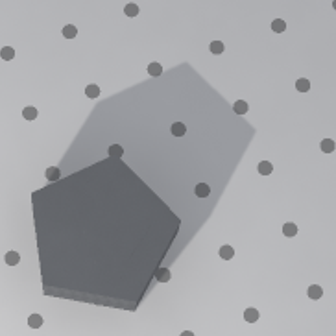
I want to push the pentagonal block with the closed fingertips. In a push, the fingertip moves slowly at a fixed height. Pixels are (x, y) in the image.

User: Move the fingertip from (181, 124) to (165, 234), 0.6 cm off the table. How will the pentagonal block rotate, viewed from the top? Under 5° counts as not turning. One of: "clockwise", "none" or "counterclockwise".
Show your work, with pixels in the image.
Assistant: In the image, it goes mostly down.
The center of mass is at (101, 236).
The push's line passes right of the center of mass.
Pushing down, right of the center of mass, turns it clockwise.
Answer: clockwise
